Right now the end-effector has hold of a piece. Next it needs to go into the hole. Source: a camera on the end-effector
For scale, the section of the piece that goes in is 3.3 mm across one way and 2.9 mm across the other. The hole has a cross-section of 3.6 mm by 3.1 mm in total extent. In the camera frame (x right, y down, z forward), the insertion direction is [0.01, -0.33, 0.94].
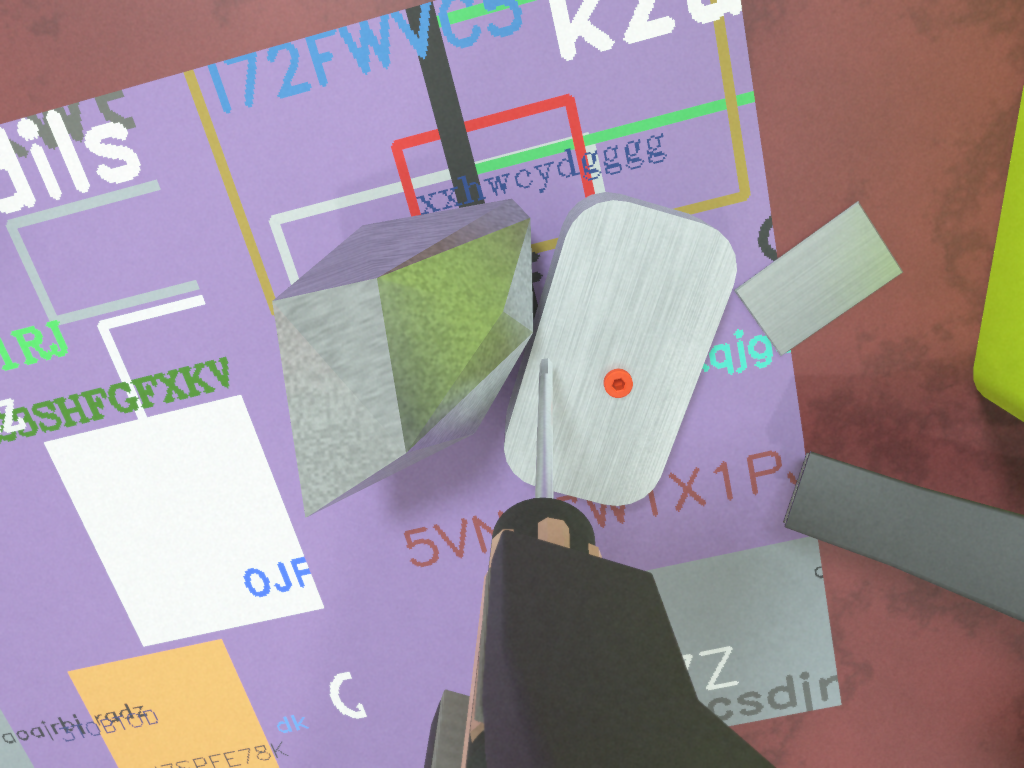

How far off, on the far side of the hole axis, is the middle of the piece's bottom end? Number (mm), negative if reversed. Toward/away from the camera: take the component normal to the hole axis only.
-12.6
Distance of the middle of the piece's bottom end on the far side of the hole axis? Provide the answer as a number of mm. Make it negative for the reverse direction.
-12.6
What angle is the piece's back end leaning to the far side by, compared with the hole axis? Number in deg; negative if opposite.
+4.0
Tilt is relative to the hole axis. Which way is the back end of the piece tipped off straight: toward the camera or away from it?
The back end is tipped away from the camera.
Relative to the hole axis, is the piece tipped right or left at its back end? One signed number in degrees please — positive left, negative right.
+2.9
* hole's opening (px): [618, 385]
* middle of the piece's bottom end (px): [546, 363]
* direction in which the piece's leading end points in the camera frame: [0.04, -0.41, 0.91]
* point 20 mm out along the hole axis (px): [628, 413]
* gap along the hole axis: 7.2 mm
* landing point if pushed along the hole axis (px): [545, 354]
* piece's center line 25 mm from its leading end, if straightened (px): [549, 398]
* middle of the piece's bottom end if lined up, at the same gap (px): [622, 394]
